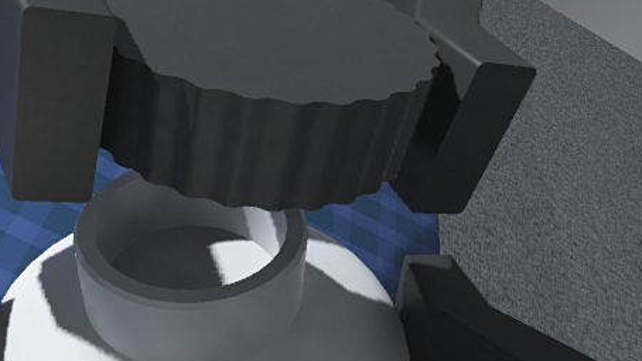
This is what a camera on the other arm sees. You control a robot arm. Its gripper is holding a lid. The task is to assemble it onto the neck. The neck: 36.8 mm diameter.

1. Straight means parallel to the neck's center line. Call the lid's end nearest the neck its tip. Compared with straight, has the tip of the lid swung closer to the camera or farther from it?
closer
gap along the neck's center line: 19.9 mm
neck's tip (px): (190, 222)
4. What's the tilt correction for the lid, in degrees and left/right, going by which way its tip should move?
8° right
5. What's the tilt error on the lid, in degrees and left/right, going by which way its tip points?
8° left
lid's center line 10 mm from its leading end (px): (256, 43)
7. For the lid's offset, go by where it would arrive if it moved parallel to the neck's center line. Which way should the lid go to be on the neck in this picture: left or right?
left
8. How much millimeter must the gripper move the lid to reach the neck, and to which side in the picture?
7.8 mm to the left
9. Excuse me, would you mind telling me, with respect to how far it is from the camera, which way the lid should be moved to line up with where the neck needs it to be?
Farther from the camera
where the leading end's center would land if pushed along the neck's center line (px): (240, 230)
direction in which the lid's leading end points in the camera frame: [-0.12, 0.75, 0.65]
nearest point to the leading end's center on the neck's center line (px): (185, 108)
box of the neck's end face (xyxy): [77, 158, 303, 302]
